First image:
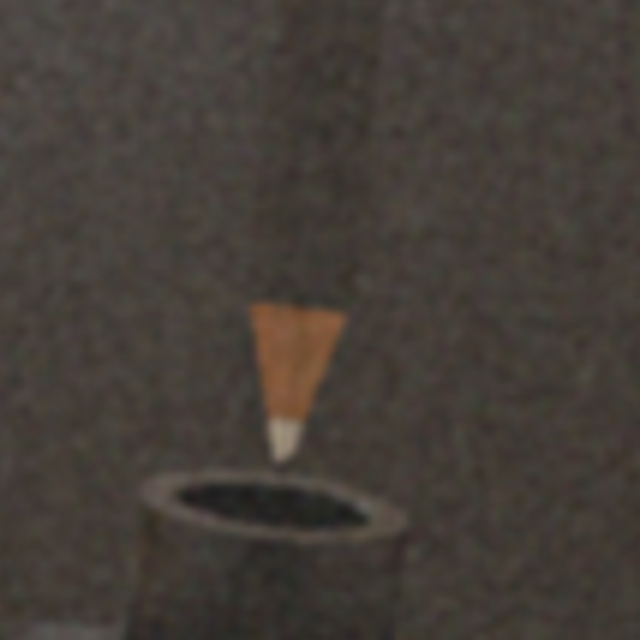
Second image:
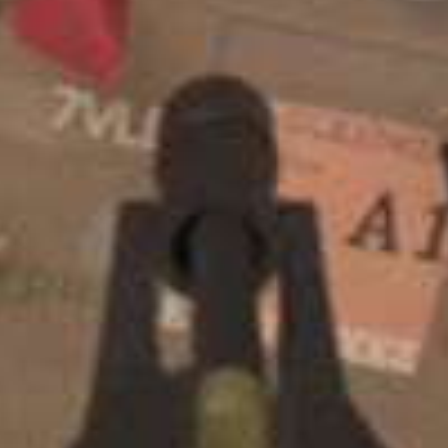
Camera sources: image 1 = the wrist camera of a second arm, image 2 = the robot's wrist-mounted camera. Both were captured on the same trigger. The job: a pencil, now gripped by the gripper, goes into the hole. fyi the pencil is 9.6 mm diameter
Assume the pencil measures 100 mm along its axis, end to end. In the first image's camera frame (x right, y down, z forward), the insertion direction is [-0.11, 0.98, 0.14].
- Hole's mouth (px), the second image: (217, 251)
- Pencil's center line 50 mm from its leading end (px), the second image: (225, 301)
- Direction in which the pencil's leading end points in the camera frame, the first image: [-0.11, 0.99, 0.00]
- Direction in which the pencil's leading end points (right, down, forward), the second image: [0.00, -0.16, 0.99]
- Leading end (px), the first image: (281, 458)
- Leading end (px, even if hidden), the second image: (221, 214)
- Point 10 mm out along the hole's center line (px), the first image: (287, 386)
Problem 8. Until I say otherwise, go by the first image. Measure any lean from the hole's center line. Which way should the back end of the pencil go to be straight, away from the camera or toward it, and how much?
Toward the camera, 8 degrees.
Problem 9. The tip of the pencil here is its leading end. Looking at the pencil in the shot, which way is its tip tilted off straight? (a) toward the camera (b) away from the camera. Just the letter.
a
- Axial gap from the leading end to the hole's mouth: 2.2 mm
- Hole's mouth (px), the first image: (273, 503)
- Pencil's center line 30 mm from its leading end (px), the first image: (319, 116)
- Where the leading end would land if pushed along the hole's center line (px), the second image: (221, 209)
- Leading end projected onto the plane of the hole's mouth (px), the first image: (278, 483)
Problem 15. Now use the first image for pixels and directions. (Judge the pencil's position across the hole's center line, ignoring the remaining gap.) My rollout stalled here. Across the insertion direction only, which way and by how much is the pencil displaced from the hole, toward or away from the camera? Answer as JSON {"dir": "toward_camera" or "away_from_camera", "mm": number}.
{"dir": "away_from_camera", "mm": 7.8}
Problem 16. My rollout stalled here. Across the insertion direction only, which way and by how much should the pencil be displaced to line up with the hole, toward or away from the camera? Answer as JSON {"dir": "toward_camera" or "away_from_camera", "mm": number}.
{"dir": "toward_camera", "mm": 7.8}
